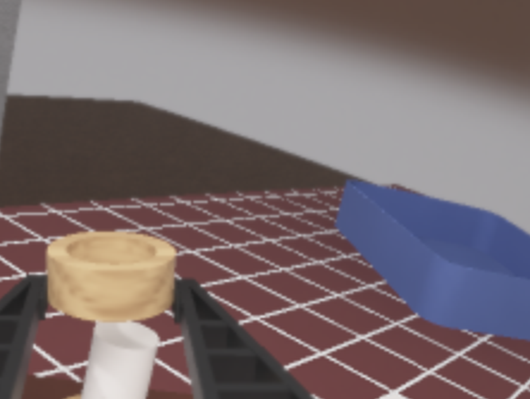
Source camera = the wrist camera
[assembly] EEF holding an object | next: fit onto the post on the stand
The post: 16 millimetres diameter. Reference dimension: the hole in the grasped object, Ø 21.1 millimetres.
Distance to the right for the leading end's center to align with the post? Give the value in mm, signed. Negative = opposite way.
5.6
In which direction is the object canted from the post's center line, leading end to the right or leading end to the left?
Right
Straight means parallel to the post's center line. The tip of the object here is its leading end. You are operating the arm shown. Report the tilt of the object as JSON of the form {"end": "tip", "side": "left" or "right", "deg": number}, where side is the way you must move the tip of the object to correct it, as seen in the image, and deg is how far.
{"end": "tip", "side": "left", "deg": 9}
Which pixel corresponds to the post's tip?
[126, 334]
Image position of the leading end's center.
[110, 297]
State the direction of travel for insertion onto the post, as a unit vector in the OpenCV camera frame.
[-0.18, 0.93, 0.33]
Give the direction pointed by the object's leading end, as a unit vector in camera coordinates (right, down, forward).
[-0.03, 0.95, 0.32]
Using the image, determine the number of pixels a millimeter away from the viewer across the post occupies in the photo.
1.7
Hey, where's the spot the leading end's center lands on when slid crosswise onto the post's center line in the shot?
[134, 299]
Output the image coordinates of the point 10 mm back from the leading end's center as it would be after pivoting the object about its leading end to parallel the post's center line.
[117, 258]
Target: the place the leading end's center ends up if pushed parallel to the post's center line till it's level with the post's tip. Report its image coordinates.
[103, 332]
